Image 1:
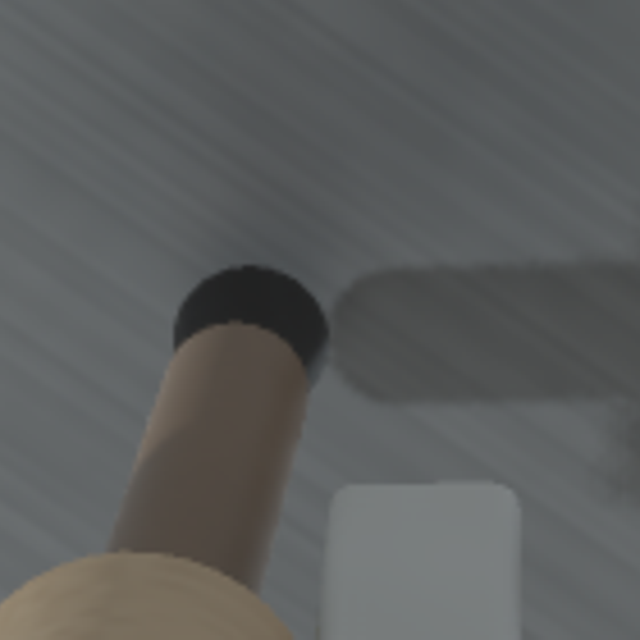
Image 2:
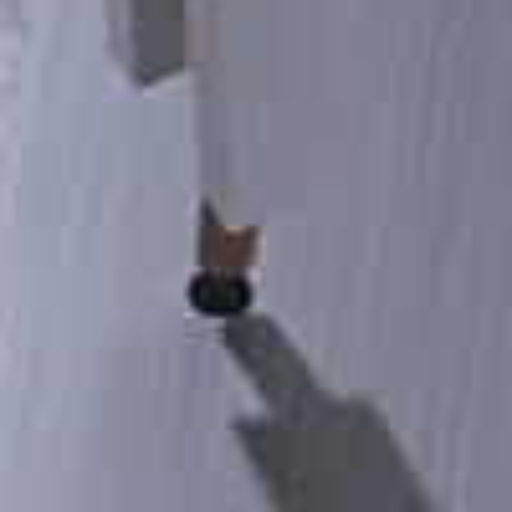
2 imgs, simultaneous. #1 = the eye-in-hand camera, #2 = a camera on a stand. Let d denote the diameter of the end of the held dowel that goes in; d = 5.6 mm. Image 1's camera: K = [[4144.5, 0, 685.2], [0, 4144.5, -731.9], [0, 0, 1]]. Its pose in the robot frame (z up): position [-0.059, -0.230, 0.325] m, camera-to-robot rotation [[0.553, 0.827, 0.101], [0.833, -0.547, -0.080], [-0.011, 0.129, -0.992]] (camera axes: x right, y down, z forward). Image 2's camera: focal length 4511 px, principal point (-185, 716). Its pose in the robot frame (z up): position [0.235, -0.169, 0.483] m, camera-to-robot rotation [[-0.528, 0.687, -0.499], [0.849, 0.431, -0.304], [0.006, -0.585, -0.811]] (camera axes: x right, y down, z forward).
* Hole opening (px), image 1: (251, 341)
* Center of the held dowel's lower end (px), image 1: (236, 393)
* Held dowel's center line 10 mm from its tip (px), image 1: (202, 505)
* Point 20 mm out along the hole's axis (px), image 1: (184, 565)
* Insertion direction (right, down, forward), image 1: [0.01, -0.13, 0.99]
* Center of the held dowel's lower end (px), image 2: (225, 255)
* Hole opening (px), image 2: (219, 292)
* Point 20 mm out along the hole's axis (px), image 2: (237, 142)
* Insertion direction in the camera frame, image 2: [-0.01, 0.58, 0.81]
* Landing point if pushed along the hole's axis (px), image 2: (220, 292)
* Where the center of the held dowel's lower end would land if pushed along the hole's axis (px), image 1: (251, 340)
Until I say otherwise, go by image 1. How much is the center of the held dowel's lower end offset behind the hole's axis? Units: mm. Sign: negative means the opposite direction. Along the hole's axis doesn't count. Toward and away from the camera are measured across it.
0.0
